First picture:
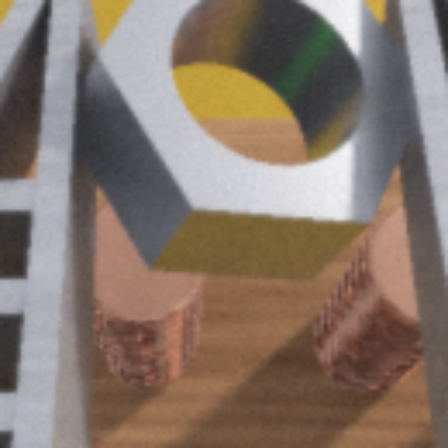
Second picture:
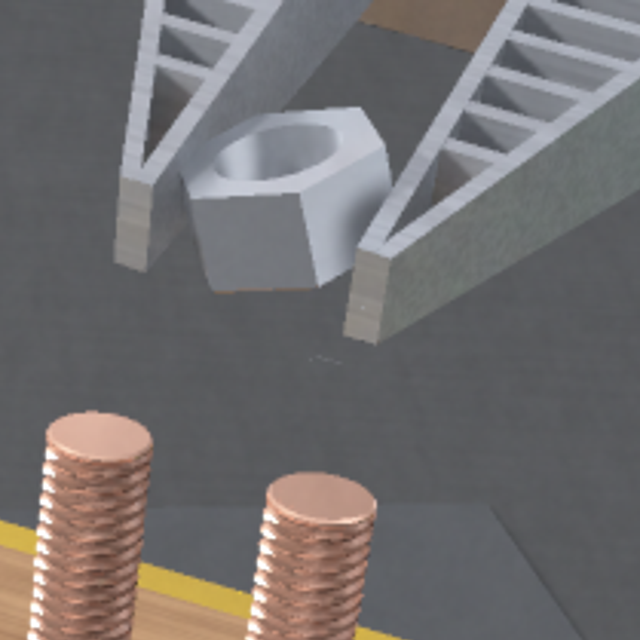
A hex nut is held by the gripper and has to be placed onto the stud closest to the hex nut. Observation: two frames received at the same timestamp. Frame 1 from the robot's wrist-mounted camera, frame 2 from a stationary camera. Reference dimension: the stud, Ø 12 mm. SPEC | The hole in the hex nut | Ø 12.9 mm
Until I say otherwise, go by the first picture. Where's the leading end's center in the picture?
(219, 144)

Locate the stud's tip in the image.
(141, 254)

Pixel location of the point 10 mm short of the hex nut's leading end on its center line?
(267, 74)

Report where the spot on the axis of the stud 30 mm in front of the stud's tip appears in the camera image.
(132, 154)

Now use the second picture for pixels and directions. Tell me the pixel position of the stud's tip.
(322, 496)

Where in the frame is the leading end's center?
(297, 246)

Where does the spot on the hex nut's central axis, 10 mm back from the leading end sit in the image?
(277, 154)

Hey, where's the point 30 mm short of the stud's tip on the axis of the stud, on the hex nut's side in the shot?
(363, 226)

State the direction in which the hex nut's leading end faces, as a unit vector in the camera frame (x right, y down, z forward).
[0.24, 0.81, 0.54]

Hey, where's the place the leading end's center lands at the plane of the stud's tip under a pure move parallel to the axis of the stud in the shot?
(263, 487)

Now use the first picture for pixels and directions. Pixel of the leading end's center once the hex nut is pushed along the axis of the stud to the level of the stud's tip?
(208, 236)

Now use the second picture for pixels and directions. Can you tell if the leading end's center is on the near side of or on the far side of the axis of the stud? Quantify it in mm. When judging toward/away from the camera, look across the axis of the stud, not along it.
Far side, 0.1 mm

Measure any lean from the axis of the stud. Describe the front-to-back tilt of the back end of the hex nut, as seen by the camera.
Leaning toward the camera

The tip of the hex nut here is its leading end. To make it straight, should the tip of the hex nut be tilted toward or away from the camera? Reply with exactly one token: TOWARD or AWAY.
TOWARD

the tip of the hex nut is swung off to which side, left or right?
right

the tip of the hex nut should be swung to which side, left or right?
left

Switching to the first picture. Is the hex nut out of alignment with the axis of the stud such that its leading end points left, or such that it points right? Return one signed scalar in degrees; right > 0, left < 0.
-16
